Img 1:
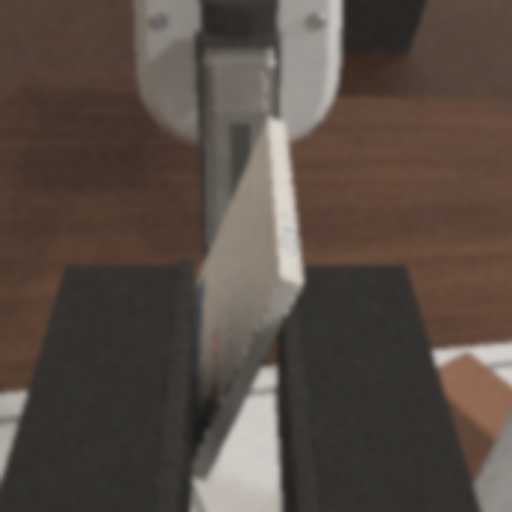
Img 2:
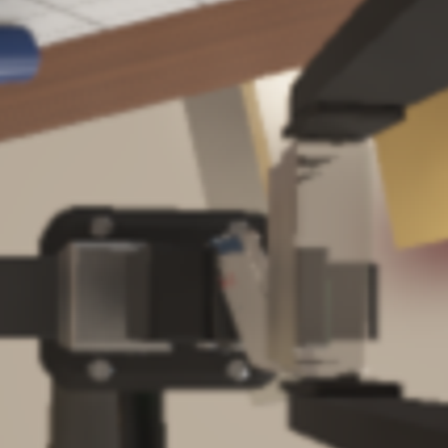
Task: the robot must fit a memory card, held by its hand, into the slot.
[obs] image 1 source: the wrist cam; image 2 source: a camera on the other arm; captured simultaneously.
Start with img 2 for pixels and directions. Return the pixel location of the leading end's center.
(274, 304)
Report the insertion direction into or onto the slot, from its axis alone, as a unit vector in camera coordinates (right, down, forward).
[0.25, 0.02, -0.97]
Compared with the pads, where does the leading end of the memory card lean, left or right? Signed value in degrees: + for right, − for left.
0
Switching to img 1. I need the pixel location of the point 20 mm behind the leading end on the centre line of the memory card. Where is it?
(240, 303)
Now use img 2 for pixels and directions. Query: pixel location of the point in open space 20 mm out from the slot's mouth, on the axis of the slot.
(259, 269)
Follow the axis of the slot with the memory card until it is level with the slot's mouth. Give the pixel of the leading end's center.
(288, 304)
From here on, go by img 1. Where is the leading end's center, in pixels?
(239, 202)
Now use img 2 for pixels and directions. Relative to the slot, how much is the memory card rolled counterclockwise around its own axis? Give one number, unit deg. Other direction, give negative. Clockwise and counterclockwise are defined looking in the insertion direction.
-21
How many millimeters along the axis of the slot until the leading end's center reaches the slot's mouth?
9 mm
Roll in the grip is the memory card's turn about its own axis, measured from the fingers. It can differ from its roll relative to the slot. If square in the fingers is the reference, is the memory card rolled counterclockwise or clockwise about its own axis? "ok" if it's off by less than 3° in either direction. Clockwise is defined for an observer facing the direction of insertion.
clockwise
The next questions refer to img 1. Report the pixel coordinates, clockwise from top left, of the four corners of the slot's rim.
(230, 124), (250, 124), (249, 286), (230, 286)
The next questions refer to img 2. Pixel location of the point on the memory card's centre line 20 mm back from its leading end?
(247, 302)
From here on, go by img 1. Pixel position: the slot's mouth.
(240, 208)
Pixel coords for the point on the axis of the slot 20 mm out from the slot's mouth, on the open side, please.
(240, 296)
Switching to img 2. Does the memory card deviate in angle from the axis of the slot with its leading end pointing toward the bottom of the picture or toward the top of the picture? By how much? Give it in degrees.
1° down
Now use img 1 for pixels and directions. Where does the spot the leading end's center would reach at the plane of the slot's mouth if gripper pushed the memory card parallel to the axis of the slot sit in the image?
(239, 168)
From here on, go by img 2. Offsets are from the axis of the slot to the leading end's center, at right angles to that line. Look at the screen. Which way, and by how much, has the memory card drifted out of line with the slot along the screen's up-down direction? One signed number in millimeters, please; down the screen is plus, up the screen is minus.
+6 mm
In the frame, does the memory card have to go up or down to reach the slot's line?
It has to go up in the frame.
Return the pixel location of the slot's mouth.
(289, 264)
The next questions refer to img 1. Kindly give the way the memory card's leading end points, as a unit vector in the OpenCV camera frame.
[0.00, -0.36, 0.93]
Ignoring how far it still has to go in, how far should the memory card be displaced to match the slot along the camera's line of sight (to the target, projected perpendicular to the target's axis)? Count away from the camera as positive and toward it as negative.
+6 mm
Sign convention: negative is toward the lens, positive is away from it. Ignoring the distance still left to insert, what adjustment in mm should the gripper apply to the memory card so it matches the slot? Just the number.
6
